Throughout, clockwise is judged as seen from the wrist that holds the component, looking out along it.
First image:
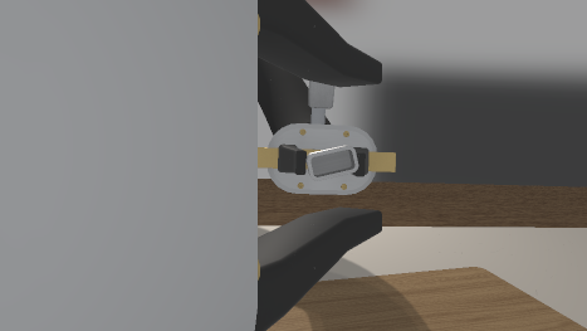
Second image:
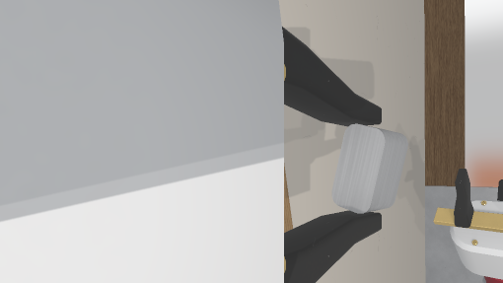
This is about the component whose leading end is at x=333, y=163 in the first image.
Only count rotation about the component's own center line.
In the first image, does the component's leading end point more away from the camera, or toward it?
toward
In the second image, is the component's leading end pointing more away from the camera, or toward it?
away
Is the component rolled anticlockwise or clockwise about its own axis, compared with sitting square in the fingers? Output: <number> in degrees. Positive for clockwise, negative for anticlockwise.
15
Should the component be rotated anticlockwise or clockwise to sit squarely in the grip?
anticlockwise
